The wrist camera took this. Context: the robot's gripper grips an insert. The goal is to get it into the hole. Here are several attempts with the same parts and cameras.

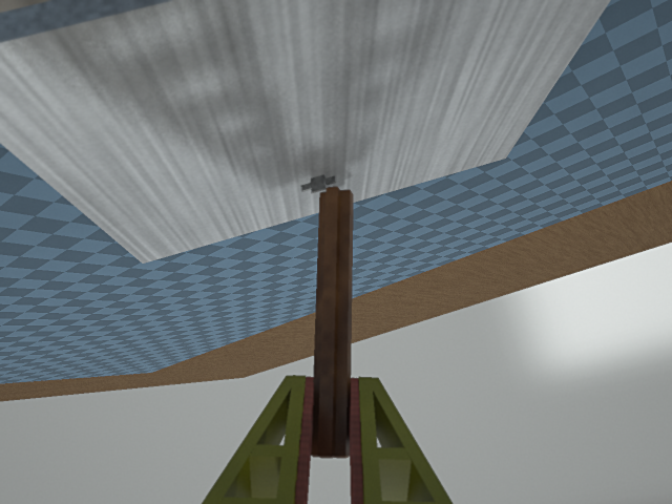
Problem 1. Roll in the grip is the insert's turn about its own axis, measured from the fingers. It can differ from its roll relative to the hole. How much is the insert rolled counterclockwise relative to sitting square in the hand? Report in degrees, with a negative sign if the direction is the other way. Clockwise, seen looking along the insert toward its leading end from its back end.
17
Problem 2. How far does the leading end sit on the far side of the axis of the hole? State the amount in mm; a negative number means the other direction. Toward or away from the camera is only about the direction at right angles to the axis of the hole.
2.6
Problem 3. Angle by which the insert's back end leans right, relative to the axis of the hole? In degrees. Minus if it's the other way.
-19
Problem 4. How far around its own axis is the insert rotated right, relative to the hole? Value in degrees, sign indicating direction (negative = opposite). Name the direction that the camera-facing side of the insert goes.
-17
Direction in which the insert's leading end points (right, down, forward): [0.02, -0.95, 0.30]

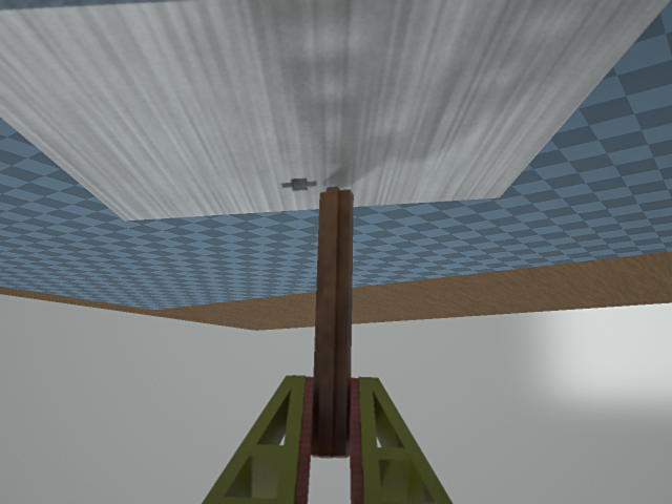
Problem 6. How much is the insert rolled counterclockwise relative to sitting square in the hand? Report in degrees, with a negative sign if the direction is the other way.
18
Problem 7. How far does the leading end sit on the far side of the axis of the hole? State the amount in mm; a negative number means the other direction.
0.3
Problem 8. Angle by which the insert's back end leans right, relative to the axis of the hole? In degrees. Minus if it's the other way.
-5
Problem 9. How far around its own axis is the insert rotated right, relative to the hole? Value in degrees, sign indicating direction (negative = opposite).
-18
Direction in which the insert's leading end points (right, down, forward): [0.02, -0.95, 0.30]

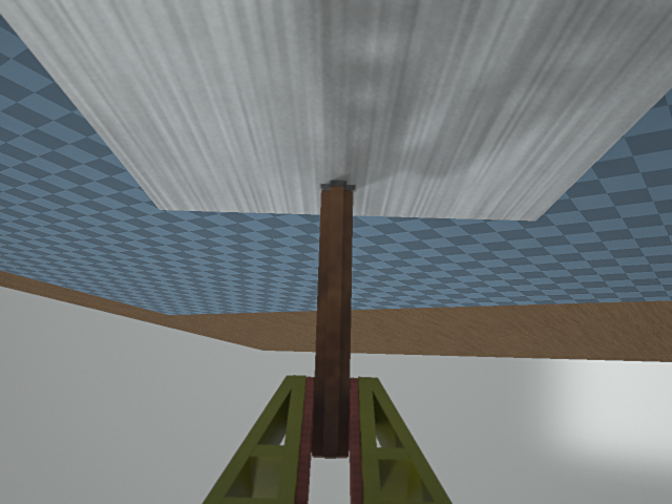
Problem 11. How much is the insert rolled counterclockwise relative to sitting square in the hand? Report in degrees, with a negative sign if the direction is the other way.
0
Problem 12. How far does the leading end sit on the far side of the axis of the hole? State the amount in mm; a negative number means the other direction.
0.0
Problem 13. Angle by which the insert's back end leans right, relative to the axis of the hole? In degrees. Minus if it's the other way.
0
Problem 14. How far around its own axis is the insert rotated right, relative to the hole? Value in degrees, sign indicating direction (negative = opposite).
0
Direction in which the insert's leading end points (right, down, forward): [0.02, -0.96, 0.29]

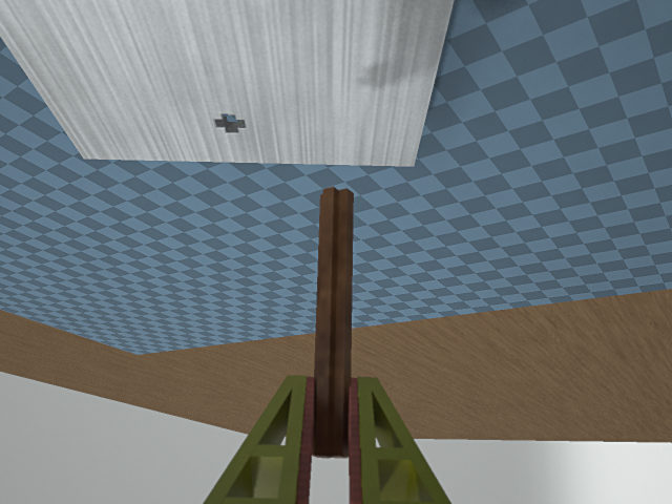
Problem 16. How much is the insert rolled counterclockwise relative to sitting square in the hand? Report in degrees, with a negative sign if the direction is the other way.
32
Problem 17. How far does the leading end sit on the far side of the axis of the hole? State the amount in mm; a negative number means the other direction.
-14.5
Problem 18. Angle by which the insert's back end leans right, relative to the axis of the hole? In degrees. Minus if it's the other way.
1
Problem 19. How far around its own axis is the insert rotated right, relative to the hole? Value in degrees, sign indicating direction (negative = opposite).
-32
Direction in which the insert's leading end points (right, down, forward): [0.02, -0.95, 0.30]

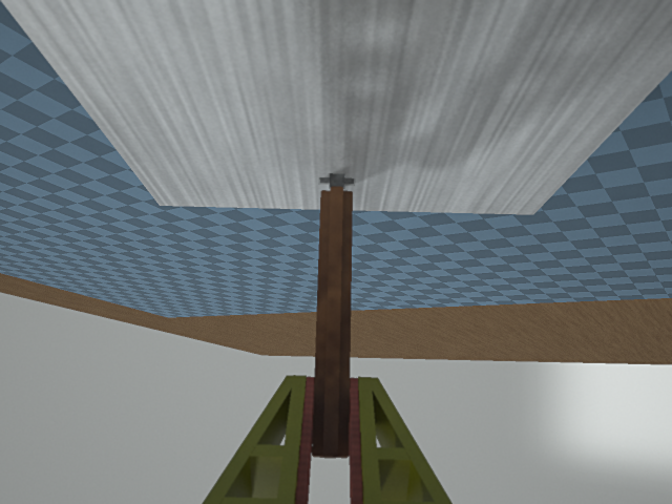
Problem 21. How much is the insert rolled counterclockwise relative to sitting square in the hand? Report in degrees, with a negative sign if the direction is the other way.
0
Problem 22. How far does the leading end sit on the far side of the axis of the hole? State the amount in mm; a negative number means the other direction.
0.0
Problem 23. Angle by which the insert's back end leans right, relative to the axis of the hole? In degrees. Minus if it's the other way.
0
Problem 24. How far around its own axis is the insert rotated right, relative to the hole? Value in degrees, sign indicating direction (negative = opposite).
0
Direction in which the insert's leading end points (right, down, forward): [0.02, -0.95, 0.30]

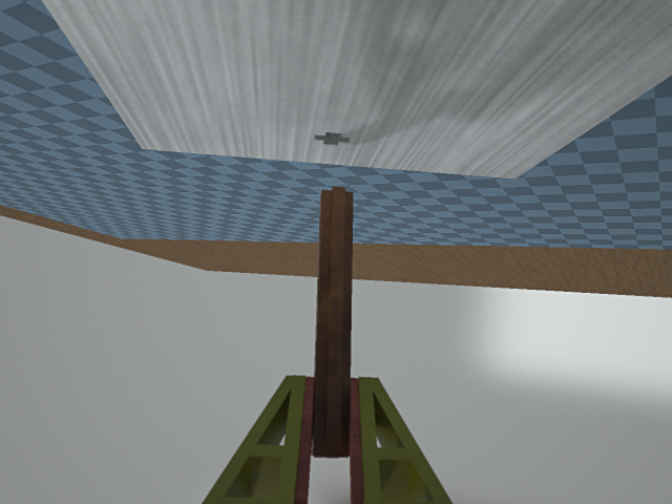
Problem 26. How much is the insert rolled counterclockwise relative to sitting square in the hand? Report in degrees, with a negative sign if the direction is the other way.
-8
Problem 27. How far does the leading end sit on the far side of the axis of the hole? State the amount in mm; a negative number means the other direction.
2.4
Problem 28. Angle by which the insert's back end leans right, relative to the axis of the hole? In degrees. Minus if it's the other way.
1
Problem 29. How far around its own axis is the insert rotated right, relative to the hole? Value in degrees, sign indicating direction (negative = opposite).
2
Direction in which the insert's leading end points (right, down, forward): [0.02, -0.95, 0.30]

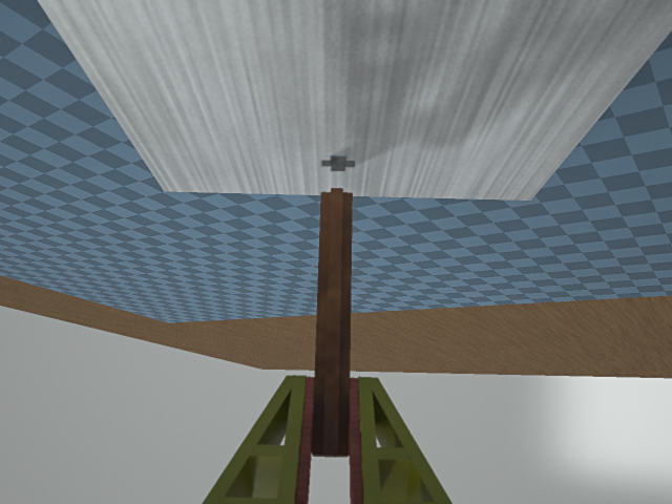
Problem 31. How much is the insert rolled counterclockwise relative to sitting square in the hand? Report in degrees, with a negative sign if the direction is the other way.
0
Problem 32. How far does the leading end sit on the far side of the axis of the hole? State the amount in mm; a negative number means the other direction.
-0.2
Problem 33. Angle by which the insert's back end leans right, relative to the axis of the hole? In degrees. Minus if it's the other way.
0
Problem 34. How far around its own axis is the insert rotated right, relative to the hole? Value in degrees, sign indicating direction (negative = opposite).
0
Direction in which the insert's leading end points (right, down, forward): [0.02, -0.95, 0.33]
